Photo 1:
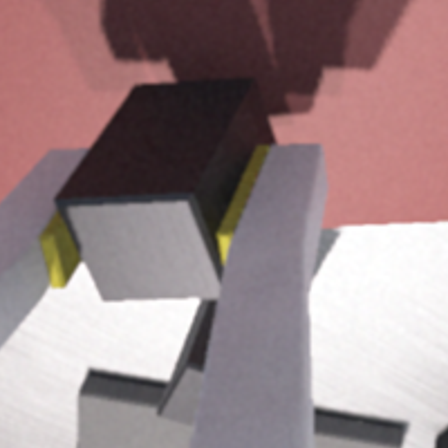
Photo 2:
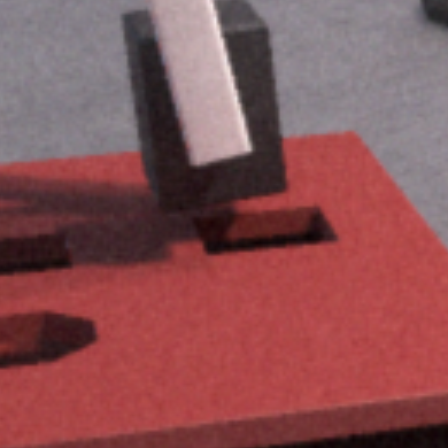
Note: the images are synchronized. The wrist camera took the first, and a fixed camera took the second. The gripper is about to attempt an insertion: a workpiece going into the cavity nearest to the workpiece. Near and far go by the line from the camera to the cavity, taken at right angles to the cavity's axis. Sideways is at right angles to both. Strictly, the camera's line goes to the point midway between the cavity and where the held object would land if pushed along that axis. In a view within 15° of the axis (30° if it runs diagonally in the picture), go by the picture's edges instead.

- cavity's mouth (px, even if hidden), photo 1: [207, 131]
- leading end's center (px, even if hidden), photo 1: [214, 126]
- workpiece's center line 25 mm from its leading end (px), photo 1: [155, 232]
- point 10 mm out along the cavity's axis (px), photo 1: [189, 171]
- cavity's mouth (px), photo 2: [264, 229]
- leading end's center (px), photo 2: [215, 185]
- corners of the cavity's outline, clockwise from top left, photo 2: [191, 218], [318, 205], [341, 241], [206, 255]
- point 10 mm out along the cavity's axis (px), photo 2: [260, 172]
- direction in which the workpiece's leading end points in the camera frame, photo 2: [0.07, 0.94, 0.34]
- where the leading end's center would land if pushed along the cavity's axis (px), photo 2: [218, 224]
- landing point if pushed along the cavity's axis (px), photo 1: [226, 100]
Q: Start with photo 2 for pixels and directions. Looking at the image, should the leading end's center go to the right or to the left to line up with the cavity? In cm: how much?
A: right, 0.77 cm
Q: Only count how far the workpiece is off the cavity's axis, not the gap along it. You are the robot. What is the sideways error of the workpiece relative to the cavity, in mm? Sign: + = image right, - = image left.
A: -7.7 mm
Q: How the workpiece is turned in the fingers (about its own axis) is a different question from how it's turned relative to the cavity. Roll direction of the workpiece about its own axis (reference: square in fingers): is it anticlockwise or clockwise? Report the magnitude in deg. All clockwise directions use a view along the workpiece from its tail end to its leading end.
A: anticlockwise, 6.3°
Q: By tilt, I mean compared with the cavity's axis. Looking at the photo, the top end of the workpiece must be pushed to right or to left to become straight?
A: right
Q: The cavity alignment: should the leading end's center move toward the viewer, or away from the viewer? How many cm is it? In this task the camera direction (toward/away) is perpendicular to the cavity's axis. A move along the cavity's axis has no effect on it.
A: toward, 0.46 cm
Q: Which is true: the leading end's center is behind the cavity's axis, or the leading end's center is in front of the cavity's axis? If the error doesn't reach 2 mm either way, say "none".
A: behind
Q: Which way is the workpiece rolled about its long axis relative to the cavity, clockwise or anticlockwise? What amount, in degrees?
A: anticlockwise, 2.1°
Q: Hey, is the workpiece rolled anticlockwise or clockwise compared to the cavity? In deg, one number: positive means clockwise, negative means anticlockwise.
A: -2.1
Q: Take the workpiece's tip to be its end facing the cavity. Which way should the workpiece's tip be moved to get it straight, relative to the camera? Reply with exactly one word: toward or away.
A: toward
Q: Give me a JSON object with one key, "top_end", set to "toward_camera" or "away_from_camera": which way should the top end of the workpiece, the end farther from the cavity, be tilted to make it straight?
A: {"top_end": "away_from_camera"}
